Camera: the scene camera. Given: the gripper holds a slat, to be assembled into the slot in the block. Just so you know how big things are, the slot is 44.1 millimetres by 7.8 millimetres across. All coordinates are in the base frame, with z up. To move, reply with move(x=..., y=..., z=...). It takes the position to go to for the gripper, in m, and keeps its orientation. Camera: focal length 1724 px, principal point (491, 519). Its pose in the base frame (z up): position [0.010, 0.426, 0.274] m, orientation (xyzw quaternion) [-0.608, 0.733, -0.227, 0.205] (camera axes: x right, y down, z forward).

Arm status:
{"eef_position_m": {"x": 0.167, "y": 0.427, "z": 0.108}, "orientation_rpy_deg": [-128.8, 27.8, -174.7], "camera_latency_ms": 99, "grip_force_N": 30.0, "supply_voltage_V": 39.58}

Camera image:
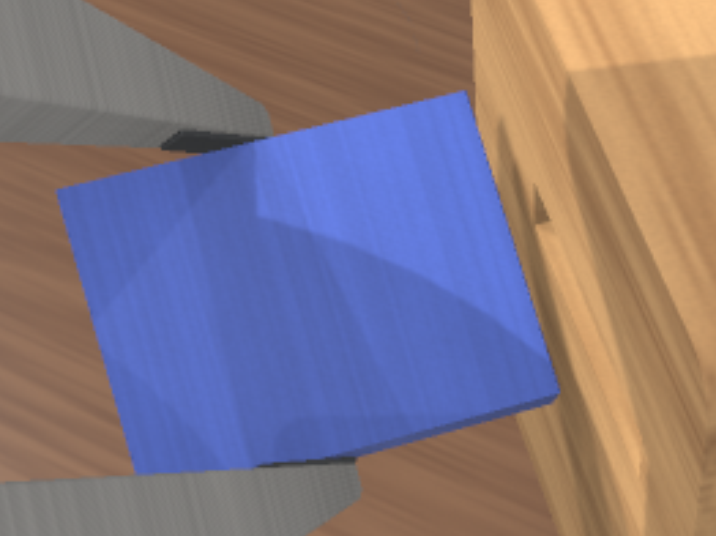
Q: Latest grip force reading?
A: 30.0 N
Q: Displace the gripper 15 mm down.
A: move(x=0.167, y=0.427, z=0.093)
